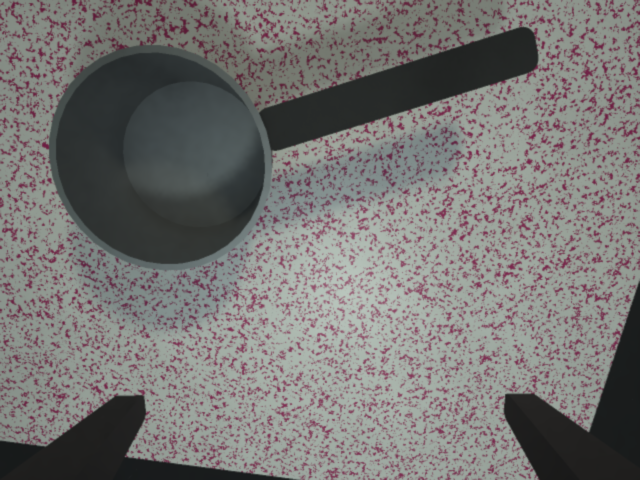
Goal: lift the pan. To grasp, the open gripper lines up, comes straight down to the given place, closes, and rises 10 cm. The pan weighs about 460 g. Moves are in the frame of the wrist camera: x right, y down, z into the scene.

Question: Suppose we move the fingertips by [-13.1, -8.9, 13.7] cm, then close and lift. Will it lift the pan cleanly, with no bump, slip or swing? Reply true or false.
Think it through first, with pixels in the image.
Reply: Open fingertips: [10, 163] and [179, 162]
Their height above the table: 3.8 cm
Way in: clear.
The fingers overlap it by 3.0 cm from their tips.
Width at the pads: 0.6 cm
Once gripped, the pads press on it about 5° from head-on.
Weight: about 460 g
Center of mass: [200, 154], 6.3 cm horizontally from the middle of where it's gripped
The pads can hold that.
Answer: true
